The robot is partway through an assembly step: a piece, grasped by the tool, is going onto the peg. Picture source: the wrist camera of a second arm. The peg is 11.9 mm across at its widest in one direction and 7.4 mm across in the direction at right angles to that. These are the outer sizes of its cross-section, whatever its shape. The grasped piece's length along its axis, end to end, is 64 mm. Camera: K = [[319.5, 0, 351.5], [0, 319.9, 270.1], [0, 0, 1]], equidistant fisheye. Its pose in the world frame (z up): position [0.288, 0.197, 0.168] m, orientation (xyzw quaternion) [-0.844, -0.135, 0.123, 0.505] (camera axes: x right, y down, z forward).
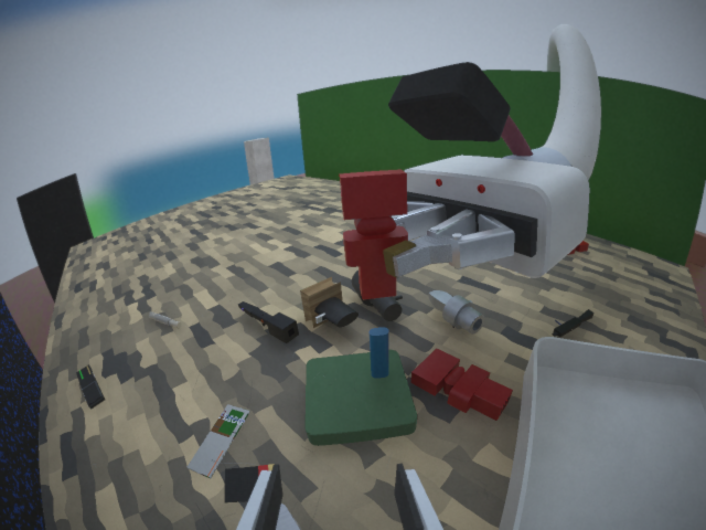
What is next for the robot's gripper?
It's lined up and straight, so push it straight on.
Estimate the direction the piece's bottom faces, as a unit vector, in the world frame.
[0.00, 0.00, -1.00]
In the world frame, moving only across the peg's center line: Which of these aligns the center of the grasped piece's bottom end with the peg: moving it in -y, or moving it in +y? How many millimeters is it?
0.0 mm
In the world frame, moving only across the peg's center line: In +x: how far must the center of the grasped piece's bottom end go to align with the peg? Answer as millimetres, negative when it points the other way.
0.0
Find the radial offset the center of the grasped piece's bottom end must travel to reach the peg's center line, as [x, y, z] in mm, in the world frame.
[0.0, 0.0, 0.0]
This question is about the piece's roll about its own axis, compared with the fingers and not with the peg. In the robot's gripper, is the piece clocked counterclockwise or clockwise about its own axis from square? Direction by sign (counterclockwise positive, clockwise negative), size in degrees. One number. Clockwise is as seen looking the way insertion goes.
-24.9
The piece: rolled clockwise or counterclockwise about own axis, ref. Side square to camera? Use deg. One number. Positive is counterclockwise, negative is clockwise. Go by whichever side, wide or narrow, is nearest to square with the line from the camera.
8.2
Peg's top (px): (378, 331)
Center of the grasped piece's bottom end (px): (377, 291)
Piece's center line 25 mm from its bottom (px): (375, 249)
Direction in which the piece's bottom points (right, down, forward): [0.07, 0.88, 0.46]
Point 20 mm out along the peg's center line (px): (378, 303)
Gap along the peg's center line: 27.8 mm
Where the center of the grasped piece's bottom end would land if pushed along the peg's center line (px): (378, 331)
